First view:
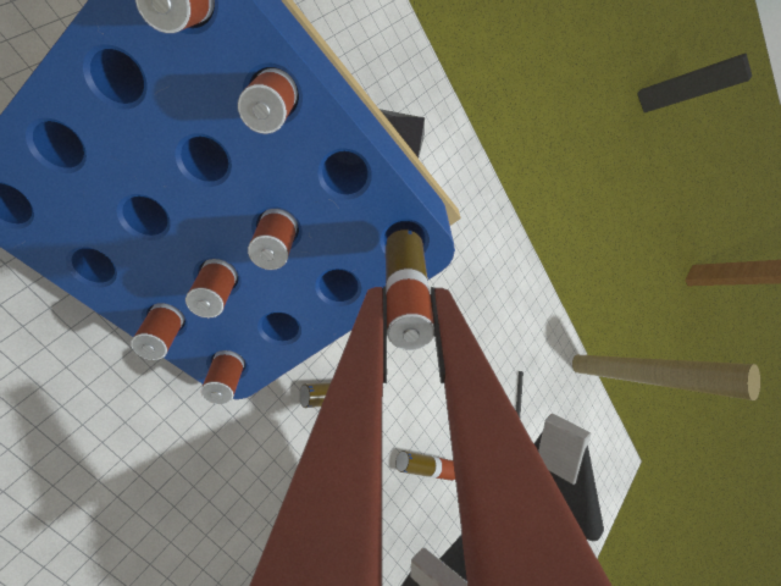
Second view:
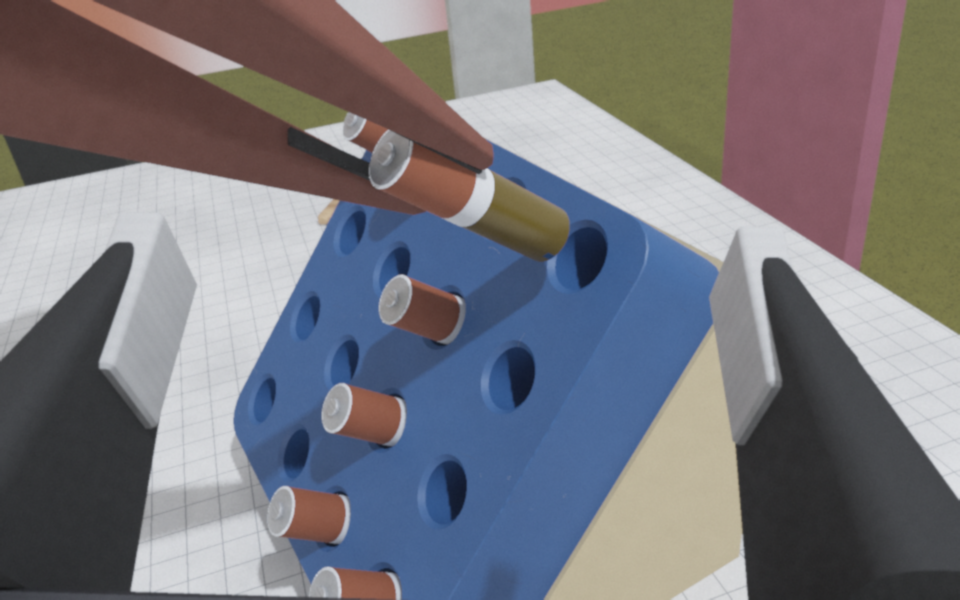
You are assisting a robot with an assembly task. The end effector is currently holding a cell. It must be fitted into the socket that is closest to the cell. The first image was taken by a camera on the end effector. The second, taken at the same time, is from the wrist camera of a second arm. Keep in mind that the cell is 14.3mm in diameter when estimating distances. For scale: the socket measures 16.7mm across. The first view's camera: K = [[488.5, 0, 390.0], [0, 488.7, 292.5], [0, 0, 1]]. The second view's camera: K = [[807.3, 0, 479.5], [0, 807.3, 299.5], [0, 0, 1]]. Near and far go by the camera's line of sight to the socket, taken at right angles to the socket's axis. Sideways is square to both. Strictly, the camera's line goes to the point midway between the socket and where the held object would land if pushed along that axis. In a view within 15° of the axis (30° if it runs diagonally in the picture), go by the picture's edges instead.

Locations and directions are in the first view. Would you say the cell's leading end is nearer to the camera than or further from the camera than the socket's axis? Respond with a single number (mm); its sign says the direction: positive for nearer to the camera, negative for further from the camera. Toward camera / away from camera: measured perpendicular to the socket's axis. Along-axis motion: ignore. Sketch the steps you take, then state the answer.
The first view: tip at (403, 246), socket at (404, 241)
The second view: tip at (548, 234), socket at (576, 256)
Let g be the gap along the axis, d the offset away from the first view's camera, and s the offset to the right in the first view
s ≈ -0.5 mm
In the first view it looks 1.8 mm out along the axis: 0.49 g + 0.87 d = 1.8
In the second view it looks 8.6 mm out along the axis: 0.72 g - 0.55 d - 0.43 s = 8.6
Solving: g = 9.2 mm, d = -3.1 mm
=> 3.1

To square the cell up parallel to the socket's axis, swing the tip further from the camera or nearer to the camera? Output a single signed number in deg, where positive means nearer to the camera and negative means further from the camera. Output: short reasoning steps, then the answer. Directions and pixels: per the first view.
Tip at (403, 246)
50 mm back along its center line: (411, 333)
If it were straight, that would be at (409, 330)
The difference has a component of 2.8 px further from the camera
At about 2.59 px/mm, that's 2.8 / 2.59 = 1.1 mm
Its rear end leans asin(1.1 / 50) = 1° that way, so its tip points nearer to the camera
=> -1

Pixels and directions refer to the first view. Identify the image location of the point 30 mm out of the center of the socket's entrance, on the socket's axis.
(407, 283)

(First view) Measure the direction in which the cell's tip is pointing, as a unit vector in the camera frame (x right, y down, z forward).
[-0.02, -0.60, 0.80]

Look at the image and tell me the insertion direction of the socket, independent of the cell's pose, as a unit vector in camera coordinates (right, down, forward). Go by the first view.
[-0.01, -0.58, 0.81]

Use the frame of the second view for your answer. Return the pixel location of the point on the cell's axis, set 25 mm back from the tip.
(475, 198)

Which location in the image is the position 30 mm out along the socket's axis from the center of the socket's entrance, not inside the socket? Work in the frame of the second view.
(491, 213)

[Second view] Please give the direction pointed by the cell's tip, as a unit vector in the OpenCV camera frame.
[0.71, 0.27, 0.65]

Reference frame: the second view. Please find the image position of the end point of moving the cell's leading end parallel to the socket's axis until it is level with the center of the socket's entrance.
(572, 247)

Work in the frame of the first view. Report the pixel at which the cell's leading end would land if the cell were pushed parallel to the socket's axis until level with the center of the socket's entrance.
(403, 234)
